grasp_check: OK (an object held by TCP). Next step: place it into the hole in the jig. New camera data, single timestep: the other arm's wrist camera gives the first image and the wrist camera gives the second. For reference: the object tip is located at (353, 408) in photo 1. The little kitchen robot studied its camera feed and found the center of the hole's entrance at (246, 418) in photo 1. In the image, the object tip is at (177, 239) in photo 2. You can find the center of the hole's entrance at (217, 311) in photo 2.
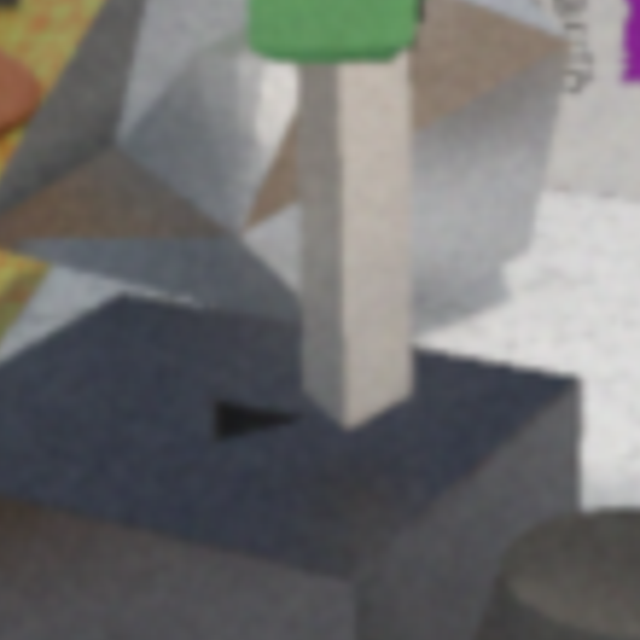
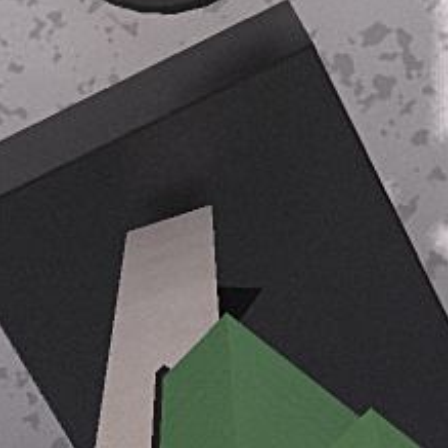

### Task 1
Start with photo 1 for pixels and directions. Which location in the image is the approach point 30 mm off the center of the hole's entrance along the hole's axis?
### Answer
(237, 162)
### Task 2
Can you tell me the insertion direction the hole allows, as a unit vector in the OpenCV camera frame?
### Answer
[0.04, 0.91, 0.42]
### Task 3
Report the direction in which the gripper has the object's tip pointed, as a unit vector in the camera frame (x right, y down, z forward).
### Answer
[0.04, 0.91, 0.42]
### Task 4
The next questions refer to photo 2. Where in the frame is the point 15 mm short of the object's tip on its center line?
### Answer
(176, 302)
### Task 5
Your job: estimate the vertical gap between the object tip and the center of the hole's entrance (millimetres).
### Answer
4
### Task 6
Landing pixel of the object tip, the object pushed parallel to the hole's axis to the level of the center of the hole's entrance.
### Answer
(178, 224)
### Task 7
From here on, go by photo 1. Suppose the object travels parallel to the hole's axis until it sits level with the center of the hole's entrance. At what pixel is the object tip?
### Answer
(353, 445)
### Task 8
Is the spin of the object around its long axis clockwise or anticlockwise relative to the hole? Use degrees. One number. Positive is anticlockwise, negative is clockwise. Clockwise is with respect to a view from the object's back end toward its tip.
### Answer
+22
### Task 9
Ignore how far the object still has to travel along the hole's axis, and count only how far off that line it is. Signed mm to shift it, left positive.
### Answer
12 mm
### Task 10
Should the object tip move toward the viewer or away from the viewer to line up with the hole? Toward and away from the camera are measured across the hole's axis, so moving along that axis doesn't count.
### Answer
Away
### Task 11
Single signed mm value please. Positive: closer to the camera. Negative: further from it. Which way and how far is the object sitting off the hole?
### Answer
8
